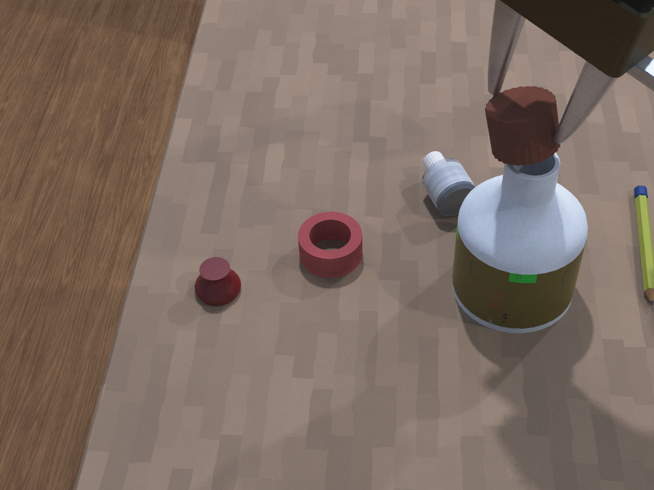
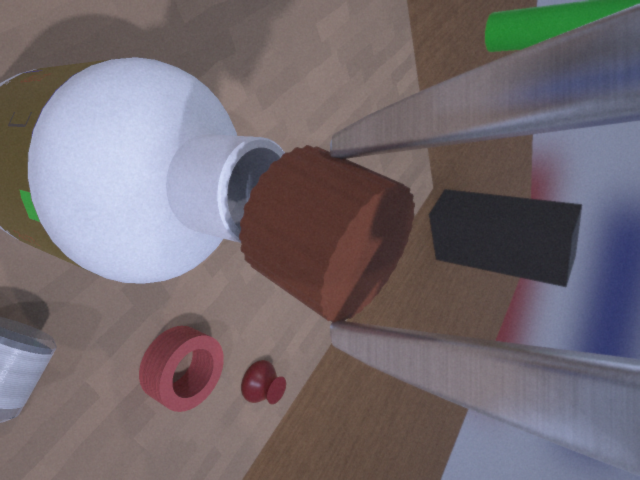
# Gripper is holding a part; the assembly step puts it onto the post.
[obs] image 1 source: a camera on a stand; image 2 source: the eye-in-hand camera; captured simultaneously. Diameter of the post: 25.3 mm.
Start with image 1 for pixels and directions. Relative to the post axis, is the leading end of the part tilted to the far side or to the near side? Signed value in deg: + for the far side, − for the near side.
-7
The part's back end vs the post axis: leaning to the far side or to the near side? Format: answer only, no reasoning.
far side
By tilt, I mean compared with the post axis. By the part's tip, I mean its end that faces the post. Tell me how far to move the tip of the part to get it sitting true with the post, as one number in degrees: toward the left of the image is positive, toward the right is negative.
14°
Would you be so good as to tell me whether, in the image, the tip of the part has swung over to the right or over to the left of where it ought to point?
It has swung 14° over to the right.
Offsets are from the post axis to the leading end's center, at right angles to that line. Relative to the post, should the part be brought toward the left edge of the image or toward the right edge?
It should be brought toward the right edge.
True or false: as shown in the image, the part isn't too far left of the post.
False
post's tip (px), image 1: (532, 160)
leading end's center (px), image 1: (526, 146)
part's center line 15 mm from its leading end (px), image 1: (522, 118)
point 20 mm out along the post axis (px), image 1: (538, 127)
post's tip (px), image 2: (260, 192)
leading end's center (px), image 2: (292, 211)
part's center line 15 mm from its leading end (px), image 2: (342, 240)
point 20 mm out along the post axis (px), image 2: (330, 203)
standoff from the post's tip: 0.0082 m
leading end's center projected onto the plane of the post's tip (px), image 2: (266, 206)
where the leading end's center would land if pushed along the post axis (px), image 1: (523, 159)
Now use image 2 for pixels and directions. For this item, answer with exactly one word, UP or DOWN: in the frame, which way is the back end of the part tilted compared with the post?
DOWN
